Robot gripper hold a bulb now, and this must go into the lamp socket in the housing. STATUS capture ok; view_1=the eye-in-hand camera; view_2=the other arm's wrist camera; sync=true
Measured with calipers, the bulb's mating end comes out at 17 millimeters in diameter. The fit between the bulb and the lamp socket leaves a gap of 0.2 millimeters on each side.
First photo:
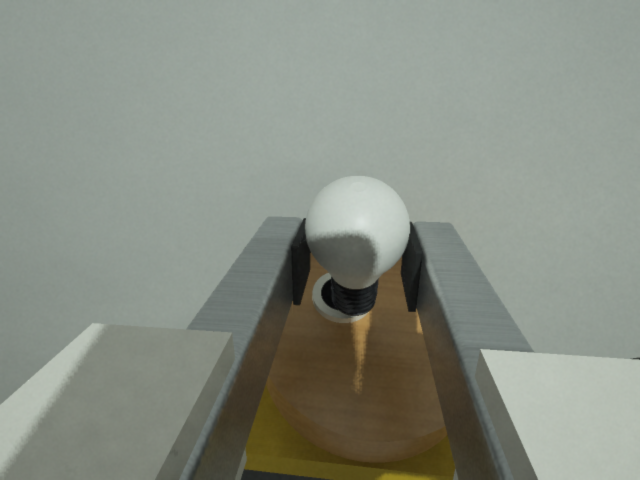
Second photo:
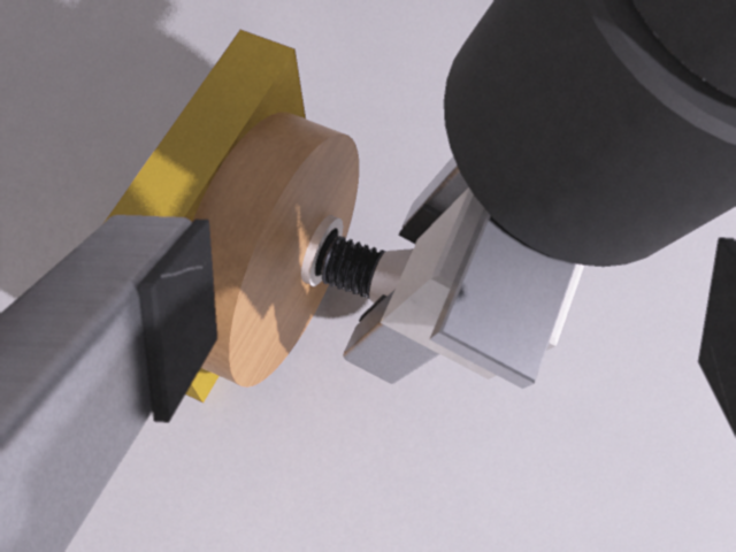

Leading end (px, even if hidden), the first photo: [353, 298]

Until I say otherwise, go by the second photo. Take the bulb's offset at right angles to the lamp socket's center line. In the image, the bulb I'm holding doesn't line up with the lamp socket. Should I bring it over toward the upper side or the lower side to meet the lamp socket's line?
upper

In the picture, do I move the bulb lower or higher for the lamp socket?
Move it higher in the picture.
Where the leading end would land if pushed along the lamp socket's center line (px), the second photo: [319, 254]
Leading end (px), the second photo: [331, 259]
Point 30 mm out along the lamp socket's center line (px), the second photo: [409, 286]

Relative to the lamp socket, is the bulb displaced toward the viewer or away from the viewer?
Toward the viewer
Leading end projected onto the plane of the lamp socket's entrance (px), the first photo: [353, 305]
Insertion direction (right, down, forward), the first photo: [-0.01, 0.73, 0.69]
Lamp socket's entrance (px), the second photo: [326, 252]
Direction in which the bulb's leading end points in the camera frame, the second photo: [-0.92, -0.31, 0.24]
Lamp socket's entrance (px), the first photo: [342, 293]
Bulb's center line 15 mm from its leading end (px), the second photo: [374, 274]
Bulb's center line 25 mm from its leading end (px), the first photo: [355, 253]
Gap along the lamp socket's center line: 4.3 mm
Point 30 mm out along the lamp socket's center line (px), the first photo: [347, 237]

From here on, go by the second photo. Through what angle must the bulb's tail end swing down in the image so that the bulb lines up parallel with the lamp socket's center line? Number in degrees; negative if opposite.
4

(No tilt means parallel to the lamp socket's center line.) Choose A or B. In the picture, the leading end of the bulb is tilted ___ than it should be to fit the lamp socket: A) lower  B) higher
A
